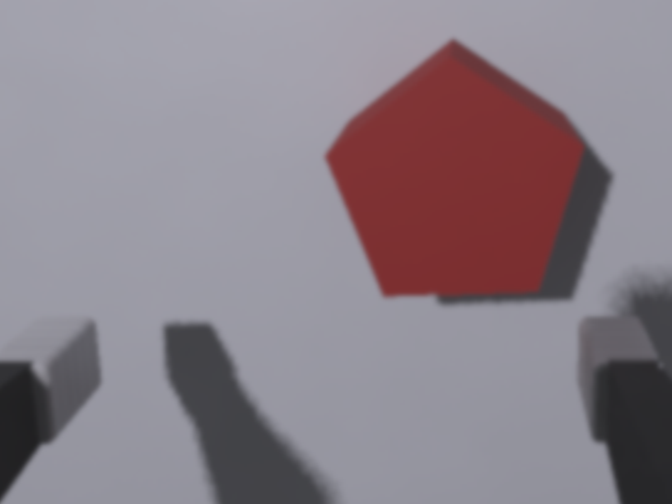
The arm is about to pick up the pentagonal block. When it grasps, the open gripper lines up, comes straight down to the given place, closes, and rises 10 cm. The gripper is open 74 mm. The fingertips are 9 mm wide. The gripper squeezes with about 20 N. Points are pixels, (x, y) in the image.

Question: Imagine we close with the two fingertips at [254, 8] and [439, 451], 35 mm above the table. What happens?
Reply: The fingers miss it, and close on air.
